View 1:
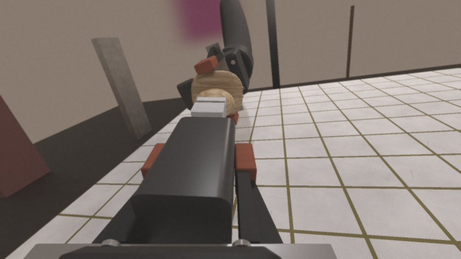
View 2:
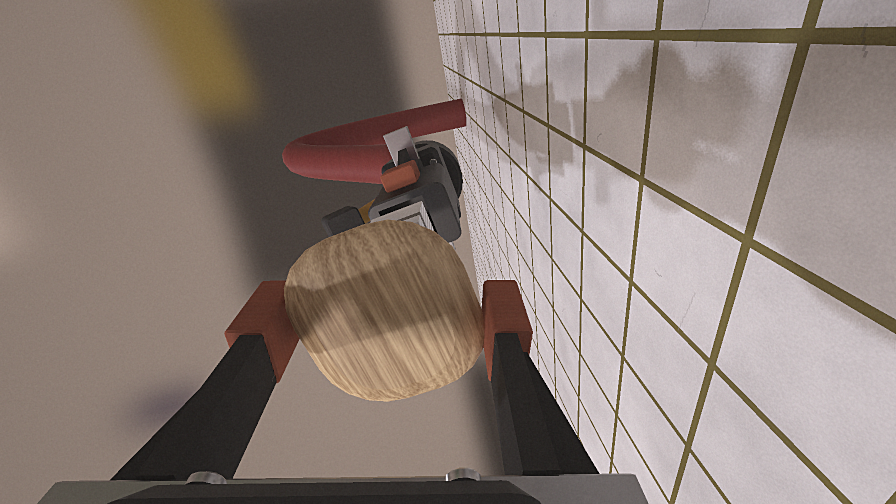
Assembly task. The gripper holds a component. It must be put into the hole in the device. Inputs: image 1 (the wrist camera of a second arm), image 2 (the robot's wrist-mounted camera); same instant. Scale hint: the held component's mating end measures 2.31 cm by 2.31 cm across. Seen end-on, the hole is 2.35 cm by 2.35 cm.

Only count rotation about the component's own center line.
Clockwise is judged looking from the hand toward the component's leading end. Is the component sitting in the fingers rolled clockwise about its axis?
no
